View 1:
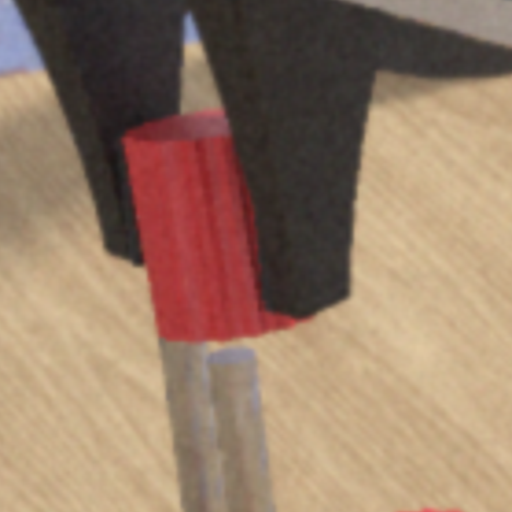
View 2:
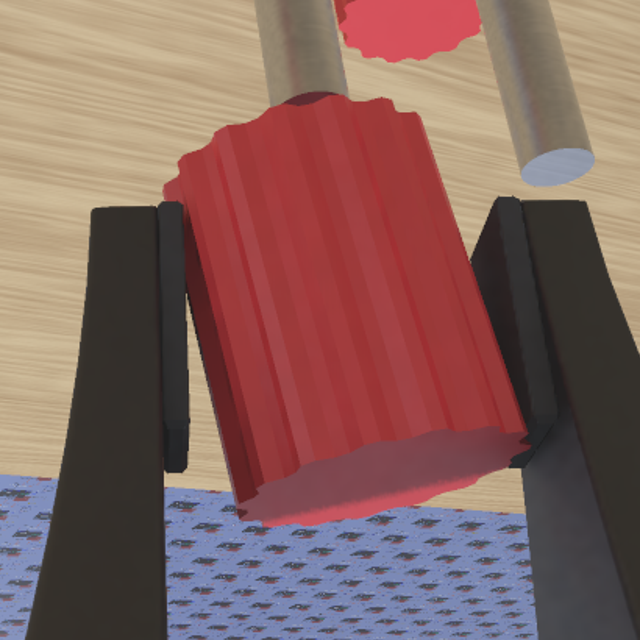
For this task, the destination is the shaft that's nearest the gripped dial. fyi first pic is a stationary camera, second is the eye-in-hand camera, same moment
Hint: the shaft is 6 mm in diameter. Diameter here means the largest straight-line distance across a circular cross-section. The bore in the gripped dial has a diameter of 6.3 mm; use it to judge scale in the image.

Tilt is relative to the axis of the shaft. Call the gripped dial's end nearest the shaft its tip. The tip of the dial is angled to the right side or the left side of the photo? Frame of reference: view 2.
It is angled to the left side.
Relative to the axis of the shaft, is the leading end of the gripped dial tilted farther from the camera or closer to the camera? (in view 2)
closer
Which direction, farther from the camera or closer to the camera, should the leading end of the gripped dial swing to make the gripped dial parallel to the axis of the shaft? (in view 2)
farther
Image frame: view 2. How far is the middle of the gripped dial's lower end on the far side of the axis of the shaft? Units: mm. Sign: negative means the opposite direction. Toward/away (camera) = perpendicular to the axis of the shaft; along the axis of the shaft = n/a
0
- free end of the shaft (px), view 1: [231, 355]
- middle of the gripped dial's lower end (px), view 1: [240, 321]
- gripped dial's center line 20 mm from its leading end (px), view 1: [212, 156]
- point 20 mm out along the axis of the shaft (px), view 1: [210, 195]
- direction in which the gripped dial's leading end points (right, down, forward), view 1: [0.12, 0.94, 0.31]
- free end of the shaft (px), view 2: [311, 114]
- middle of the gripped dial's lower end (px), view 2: [294, 170]
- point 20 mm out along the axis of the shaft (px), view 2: [353, 357]
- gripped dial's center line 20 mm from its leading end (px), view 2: [366, 425]
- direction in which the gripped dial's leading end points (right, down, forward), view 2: [-0.19, -0.88, 0.43]
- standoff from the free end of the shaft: 5 mm
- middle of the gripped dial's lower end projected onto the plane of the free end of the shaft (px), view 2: [286, 119]
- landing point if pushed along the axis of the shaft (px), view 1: [244, 357]
